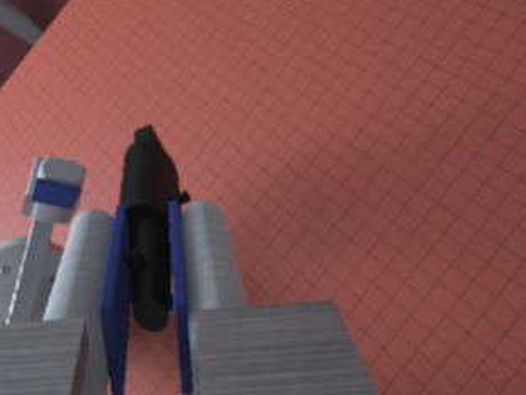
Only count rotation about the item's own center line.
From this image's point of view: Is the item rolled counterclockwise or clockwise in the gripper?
Counterclockwise

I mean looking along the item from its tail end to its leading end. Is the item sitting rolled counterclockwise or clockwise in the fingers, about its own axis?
Counterclockwise

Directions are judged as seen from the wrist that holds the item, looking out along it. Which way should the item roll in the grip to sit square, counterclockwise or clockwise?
Clockwise
